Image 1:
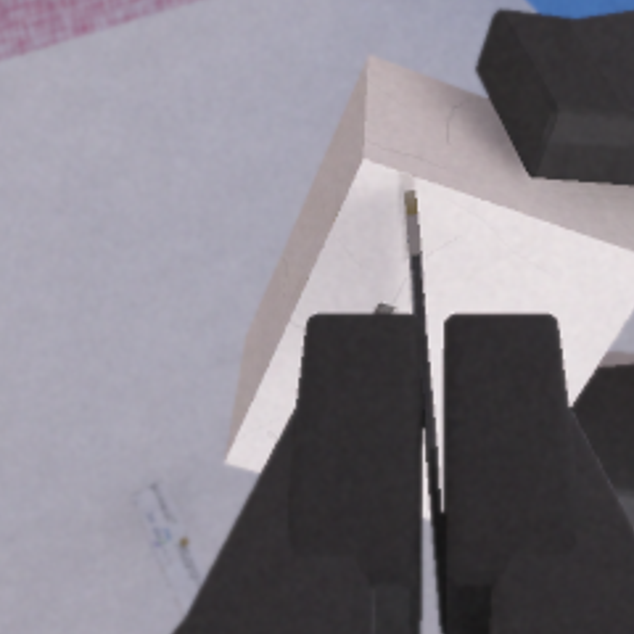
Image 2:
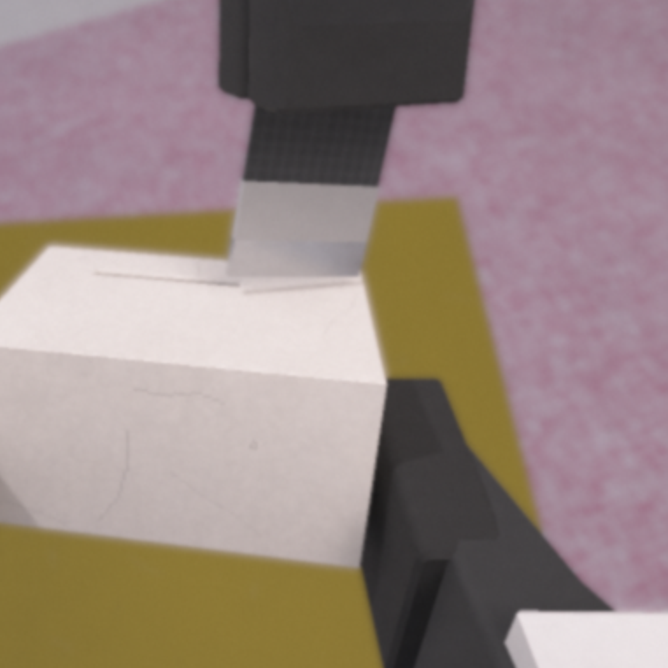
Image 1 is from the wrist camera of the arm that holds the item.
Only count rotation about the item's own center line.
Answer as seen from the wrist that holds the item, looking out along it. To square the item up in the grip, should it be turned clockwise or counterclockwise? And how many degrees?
3° clockwise

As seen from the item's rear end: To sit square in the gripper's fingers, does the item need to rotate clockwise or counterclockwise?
clockwise

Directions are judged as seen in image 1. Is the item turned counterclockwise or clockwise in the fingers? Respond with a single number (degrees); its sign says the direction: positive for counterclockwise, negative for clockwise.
3

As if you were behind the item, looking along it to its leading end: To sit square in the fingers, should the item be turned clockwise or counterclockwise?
clockwise
